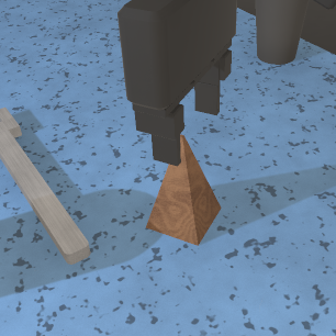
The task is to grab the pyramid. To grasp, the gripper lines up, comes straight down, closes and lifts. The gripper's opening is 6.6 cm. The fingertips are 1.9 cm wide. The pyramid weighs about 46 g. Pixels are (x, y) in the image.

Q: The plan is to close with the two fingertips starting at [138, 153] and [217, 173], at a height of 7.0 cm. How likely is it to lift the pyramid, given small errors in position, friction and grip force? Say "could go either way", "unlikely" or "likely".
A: likely
